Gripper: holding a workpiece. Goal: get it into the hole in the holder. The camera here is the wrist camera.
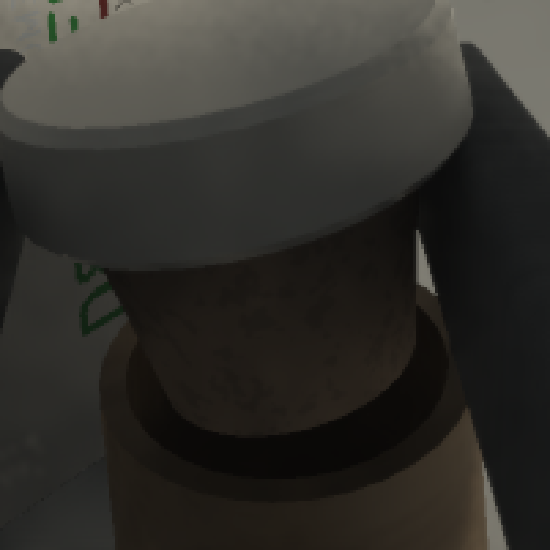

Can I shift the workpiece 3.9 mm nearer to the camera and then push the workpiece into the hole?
Not yet. That move goes the wrong way. Tilt the workpiece's tail end 8° to the right and 5° nearer to the camera, pivoting on its lower end. Shift the workpiece 3.9 mm further from the camera. Then guide it straight in.
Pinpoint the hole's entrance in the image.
[285, 359]
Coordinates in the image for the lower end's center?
[290, 352]
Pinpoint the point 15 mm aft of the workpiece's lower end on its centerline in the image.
[247, 164]
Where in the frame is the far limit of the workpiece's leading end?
[285, 288]
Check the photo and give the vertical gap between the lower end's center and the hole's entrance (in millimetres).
3.3 mm
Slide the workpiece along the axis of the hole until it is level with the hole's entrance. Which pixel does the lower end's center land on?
[293, 391]
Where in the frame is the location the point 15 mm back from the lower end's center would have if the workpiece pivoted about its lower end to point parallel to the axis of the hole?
[274, 168]
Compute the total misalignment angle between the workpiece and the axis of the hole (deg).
9°
